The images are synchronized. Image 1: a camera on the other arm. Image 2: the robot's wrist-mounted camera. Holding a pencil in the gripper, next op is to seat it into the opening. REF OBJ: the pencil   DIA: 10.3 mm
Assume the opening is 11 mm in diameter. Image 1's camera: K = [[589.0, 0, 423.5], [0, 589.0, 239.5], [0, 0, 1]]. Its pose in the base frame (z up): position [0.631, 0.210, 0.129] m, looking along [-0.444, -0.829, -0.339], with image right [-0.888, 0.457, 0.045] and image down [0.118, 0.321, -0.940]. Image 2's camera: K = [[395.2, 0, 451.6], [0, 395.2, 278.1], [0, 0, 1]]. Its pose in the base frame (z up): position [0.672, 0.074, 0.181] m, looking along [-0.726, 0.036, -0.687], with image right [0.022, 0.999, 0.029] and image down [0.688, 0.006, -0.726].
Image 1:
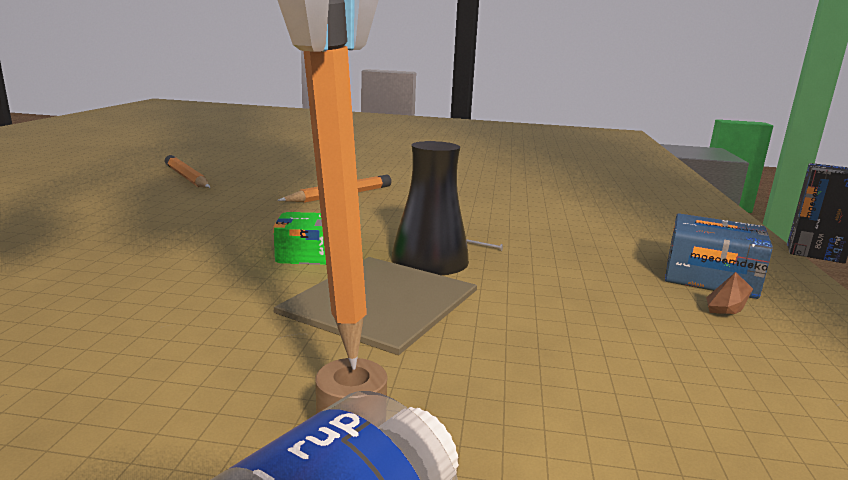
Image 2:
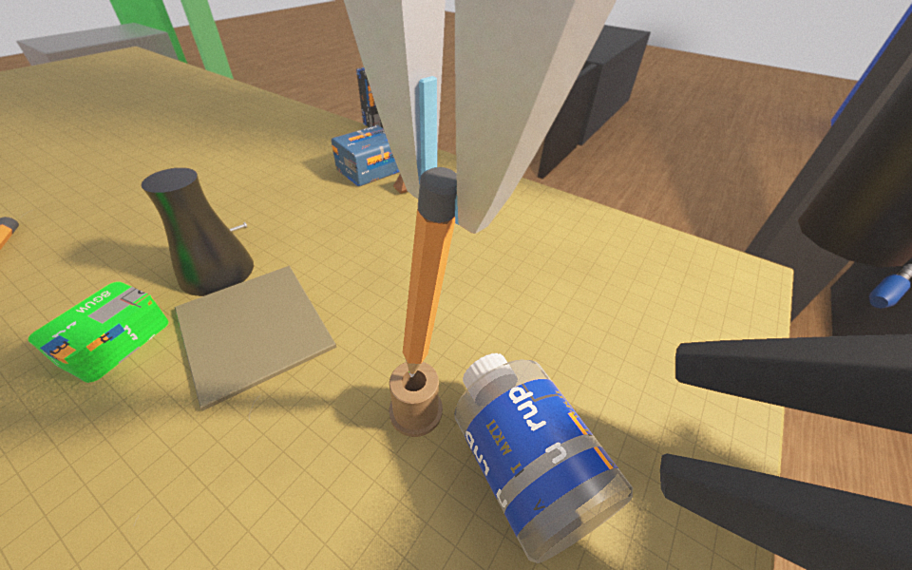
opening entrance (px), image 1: (351, 375)
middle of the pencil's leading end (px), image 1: (353, 368)
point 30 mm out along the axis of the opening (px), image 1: (352, 286)
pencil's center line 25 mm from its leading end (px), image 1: (347, 301)
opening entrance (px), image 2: (414, 380)
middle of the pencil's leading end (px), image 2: (411, 376)
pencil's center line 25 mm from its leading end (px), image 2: (416, 347)
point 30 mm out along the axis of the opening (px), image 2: (411, 338)
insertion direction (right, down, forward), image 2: [-0.03, 0.73, 0.69]
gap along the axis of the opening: 2 mm
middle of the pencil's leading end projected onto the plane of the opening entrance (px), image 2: (411, 378)
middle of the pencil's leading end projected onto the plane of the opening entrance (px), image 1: (353, 373)

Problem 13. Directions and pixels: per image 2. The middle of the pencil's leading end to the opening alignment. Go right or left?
right

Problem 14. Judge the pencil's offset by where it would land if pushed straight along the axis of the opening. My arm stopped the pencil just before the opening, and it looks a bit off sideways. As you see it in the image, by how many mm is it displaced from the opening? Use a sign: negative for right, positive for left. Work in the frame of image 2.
+1 mm

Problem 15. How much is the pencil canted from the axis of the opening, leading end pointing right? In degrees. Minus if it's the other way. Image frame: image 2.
-5.8

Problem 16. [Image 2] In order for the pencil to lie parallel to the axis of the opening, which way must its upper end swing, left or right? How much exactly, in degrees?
5.8° left

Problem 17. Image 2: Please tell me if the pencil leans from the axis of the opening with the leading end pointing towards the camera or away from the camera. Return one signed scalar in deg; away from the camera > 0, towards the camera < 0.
7.7

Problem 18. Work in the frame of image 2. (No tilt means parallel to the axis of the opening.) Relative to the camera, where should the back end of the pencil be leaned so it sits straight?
Away from the camera

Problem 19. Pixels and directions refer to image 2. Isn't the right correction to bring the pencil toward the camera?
Yes

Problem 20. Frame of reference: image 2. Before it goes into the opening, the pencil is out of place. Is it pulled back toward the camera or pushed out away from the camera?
Pushed out
